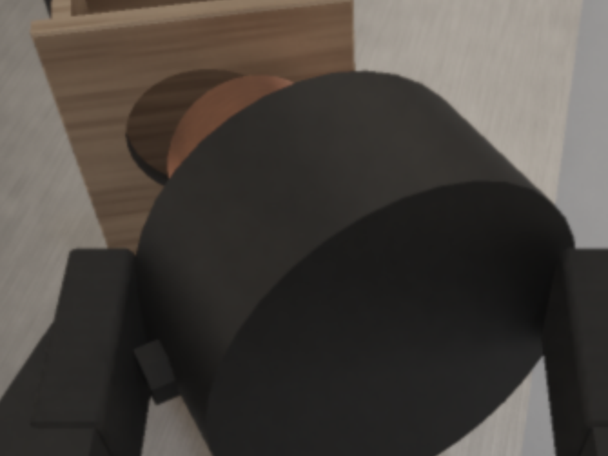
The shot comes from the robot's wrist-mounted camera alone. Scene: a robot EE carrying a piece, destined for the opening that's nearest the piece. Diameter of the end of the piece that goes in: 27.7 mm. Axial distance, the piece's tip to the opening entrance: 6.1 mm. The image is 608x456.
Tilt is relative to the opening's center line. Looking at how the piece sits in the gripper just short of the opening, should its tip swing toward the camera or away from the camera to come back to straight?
Its tip should swing 5.5° toward the camera.

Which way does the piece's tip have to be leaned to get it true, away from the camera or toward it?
Toward

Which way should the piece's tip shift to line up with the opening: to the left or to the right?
left

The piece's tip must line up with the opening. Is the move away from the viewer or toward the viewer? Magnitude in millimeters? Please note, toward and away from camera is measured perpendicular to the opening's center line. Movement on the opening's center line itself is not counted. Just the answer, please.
away, 2.2 mm

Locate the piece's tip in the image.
[244, 147]

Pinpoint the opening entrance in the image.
[209, 136]

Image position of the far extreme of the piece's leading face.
[253, 207]

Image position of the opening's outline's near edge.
[198, 69]

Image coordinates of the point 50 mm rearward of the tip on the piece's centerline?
[391, 343]

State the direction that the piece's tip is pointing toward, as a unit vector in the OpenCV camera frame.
[-0.49, -0.66, 0.57]

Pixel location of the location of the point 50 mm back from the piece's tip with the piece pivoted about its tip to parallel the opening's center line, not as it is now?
[282, 394]

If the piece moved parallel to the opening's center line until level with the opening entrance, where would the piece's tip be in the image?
[240, 123]
